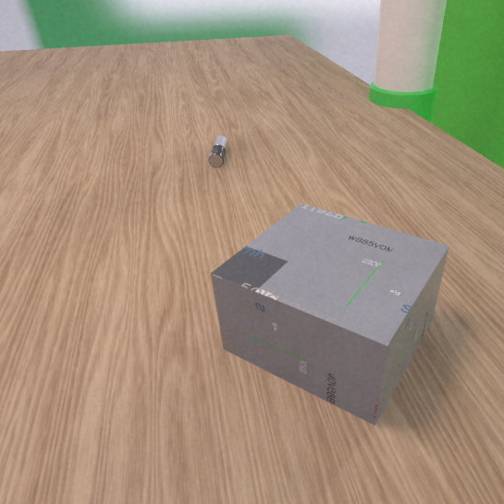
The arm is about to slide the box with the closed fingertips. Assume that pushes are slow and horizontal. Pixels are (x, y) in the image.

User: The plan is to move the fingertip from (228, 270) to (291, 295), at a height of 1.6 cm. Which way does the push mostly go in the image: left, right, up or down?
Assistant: right

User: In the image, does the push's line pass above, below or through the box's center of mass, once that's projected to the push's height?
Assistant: Through it

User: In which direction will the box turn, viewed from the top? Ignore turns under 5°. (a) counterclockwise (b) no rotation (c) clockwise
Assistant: b
